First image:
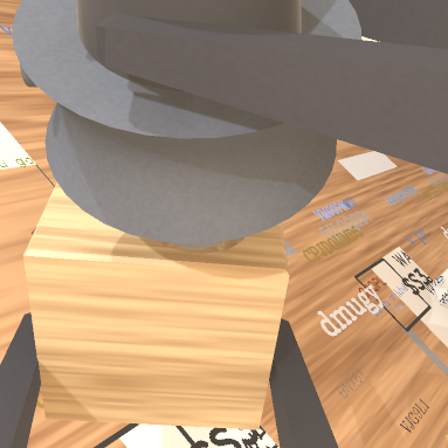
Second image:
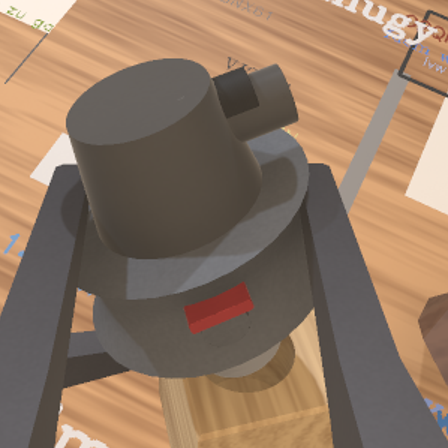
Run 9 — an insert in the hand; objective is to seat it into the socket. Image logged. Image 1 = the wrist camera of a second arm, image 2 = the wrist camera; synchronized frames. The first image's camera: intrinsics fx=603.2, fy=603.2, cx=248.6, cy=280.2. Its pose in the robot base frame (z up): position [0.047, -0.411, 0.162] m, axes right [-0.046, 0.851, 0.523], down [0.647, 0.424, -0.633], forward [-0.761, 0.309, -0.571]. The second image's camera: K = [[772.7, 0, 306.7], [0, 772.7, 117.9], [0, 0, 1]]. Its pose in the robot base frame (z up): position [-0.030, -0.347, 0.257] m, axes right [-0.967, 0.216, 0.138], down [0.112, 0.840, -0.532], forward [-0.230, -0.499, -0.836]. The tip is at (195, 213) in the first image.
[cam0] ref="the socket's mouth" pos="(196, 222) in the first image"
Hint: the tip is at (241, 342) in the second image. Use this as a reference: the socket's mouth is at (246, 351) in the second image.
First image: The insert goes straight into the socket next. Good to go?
Not yet. Swing the insert's rear end 3.7° to the right and 17.7° away from the viewer, pivoting on its tip. Move the insert 1 mm away from the viewer. Then slide it straight in.
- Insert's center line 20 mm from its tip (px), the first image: (193, 132)
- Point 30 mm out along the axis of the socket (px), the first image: (208, 67)
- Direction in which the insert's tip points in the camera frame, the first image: [-0.06, 0.57, 0.82]
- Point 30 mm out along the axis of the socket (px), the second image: (253, 241)
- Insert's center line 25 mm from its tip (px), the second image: (204, 255)
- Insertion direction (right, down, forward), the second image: [-0.09, 0.84, 0.53]
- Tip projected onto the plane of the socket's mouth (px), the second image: (240, 351)
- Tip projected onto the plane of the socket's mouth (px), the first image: (194, 225)

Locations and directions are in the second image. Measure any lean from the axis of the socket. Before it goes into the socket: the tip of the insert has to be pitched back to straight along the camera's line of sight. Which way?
Toward the lens

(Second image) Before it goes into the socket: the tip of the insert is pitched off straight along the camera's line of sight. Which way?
Away from the lens

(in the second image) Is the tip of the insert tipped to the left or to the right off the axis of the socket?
Right

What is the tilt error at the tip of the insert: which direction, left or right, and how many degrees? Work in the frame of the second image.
Right, 17.9°
